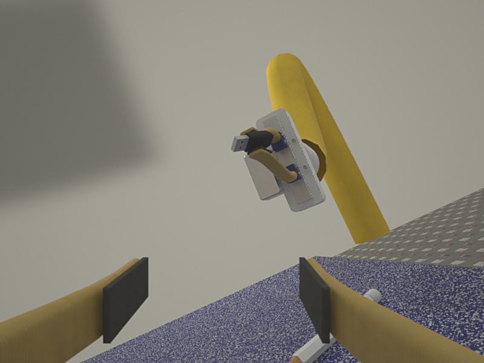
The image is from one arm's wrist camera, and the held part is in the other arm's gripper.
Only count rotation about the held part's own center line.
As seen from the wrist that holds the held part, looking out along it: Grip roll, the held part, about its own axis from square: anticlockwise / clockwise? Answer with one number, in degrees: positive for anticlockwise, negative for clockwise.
-30.8
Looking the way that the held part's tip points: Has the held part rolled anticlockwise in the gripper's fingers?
No
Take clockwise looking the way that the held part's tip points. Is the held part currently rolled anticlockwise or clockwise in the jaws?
Clockwise
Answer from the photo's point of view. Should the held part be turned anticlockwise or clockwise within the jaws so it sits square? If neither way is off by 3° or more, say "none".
Clockwise
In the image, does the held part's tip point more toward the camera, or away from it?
Toward
